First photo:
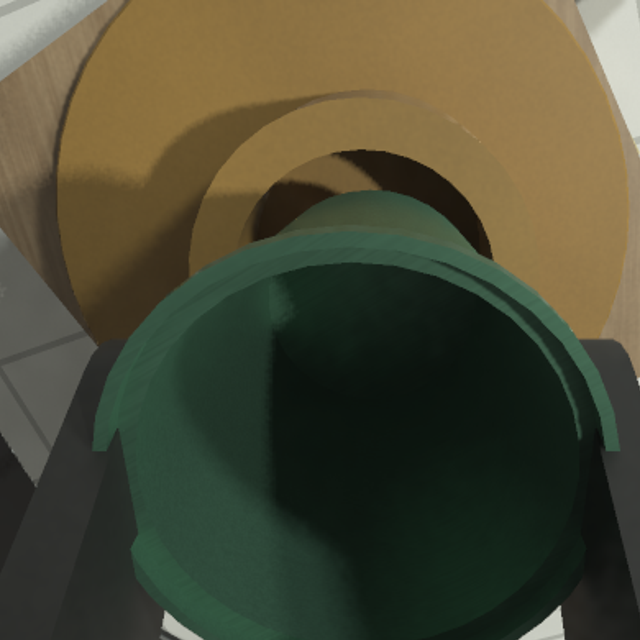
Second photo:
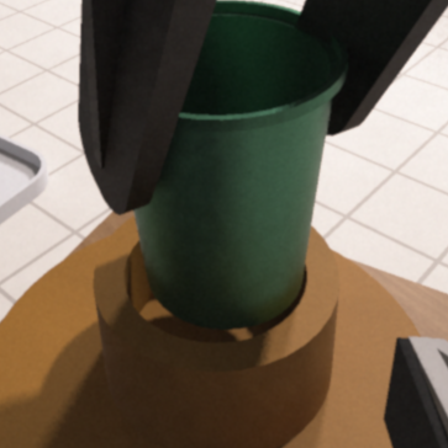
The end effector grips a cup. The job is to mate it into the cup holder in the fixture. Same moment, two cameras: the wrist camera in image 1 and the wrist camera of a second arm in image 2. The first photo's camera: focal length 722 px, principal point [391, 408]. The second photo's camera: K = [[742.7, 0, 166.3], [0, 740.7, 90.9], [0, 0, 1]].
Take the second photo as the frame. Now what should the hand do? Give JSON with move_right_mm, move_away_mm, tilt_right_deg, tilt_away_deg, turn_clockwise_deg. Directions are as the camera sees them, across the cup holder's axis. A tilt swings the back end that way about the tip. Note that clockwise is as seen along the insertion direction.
{"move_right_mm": -1.8, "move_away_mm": 1.1, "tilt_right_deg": 0, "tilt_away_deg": 0, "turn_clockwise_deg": 0}
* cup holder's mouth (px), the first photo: [364, 287]
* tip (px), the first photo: [372, 303]
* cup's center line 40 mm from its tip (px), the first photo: [360, 449]
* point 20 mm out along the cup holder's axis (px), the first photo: [358, 339]
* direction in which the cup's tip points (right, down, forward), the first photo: [0.00, -0.44, 0.90]
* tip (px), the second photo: [224, 268]
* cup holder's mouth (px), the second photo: [214, 269]
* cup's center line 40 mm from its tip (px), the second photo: [220, 87]
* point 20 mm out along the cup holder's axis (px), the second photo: [212, 187]
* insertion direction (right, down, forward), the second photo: [0.06, 0.85, 0.52]
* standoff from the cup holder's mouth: 1.3 mm
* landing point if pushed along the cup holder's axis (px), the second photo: [224, 273]
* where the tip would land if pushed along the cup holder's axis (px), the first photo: [372, 300]
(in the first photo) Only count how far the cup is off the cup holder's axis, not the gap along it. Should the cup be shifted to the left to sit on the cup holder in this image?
Yes
